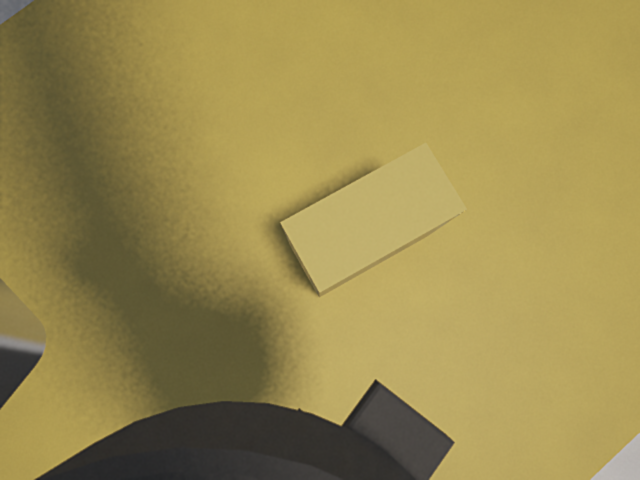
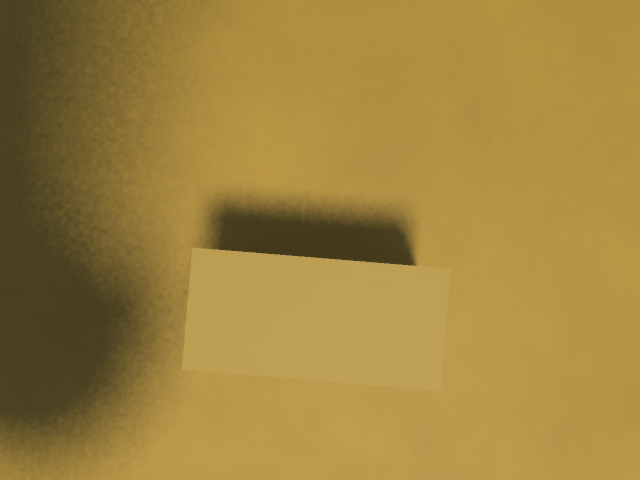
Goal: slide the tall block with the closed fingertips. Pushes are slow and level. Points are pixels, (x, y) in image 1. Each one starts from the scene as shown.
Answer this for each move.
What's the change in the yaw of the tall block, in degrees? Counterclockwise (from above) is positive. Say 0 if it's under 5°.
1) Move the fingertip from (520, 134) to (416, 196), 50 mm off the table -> 0
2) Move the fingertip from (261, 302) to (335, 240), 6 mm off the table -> -8
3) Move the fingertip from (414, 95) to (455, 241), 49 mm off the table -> -49
